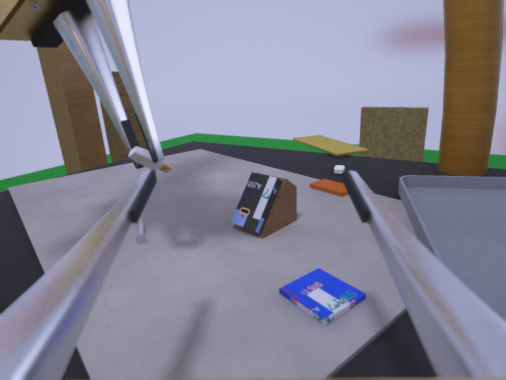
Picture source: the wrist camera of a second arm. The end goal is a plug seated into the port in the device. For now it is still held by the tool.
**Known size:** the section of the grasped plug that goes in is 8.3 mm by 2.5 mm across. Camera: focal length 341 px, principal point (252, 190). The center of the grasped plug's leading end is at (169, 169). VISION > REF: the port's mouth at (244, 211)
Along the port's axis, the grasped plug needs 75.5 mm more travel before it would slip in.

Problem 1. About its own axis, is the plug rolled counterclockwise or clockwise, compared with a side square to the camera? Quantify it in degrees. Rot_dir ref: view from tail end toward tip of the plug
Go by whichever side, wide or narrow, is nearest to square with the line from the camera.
Can't tell exactly from this view: probably between 15.0° counterclockwise and 45.0° counterclockwise. I'd look again from closer, or from another side.

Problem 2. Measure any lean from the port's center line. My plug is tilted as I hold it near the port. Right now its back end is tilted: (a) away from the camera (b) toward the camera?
a

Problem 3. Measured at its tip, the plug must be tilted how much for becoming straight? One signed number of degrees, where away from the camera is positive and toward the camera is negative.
+14.0°

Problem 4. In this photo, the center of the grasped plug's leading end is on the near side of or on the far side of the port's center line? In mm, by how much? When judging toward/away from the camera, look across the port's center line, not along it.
Far side, 5.2 mm

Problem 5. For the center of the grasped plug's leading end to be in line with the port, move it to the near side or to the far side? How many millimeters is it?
Near side, 5.2 mm

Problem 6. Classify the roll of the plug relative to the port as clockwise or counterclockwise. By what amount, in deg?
Hard to tell from this view: somewhere between 6.0° counterclockwise and 37.0° counterclockwise. I'd look again from closer, or from another side.
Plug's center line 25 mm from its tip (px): (132, 151)
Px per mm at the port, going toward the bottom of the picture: 1.3
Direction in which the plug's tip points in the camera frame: [0.74, 0.40, 0.55]
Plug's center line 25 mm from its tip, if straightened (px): (136, 152)
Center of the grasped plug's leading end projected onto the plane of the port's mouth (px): (240, 208)
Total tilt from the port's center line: 14.2°
